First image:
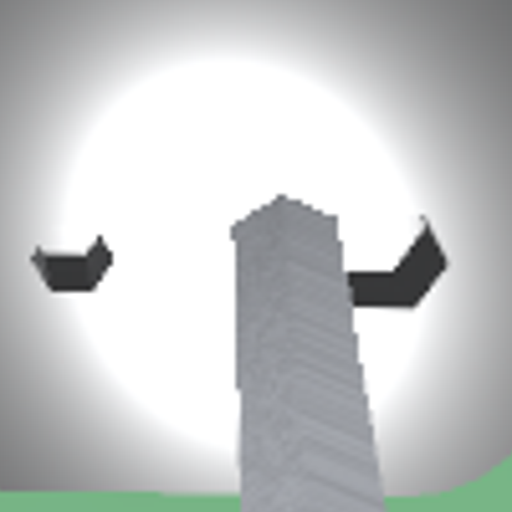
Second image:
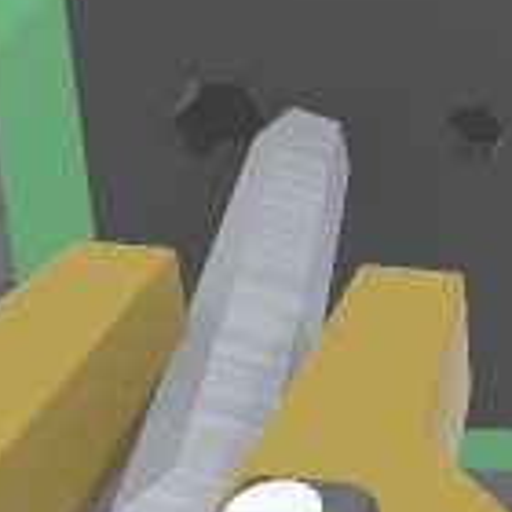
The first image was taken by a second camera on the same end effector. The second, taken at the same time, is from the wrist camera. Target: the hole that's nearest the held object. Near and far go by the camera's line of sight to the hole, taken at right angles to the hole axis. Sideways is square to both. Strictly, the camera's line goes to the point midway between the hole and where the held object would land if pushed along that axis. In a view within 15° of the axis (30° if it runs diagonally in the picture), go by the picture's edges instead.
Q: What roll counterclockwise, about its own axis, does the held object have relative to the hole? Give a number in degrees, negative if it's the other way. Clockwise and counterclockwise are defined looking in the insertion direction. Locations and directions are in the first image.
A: -20

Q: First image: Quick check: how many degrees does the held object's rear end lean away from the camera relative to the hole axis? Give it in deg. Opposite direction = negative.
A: -5

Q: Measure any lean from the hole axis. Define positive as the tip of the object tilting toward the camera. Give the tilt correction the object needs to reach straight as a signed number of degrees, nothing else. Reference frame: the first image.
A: 5

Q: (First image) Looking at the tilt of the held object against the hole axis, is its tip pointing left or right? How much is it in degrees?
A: right, 8°

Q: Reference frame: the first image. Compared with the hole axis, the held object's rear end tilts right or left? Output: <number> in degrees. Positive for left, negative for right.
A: +8

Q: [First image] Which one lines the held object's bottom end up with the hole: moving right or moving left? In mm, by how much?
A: right, 6.5 mm

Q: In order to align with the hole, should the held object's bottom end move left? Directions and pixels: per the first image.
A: no

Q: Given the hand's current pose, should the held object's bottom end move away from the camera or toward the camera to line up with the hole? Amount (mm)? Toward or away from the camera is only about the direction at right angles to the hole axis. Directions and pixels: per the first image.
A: away, 5.9 mm

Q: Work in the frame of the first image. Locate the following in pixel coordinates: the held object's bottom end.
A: (286, 247)

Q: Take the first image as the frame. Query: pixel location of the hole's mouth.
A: (387, 262)

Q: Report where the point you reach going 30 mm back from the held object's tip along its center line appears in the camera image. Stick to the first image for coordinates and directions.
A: (307, 453)

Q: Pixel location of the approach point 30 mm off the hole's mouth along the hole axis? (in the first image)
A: (506, 475)

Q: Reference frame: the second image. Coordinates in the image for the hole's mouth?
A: (219, 123)

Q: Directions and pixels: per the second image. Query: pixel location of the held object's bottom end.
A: (303, 151)

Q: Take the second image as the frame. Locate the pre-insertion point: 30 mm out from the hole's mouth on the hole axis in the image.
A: (100, 239)

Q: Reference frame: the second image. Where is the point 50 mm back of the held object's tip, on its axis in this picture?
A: (234, 404)

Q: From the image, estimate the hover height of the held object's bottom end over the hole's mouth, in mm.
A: 1.5 mm

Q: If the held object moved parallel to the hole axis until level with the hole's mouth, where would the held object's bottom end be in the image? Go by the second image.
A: (306, 146)

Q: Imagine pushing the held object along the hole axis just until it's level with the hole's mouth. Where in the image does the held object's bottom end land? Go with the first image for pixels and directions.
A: (283, 239)
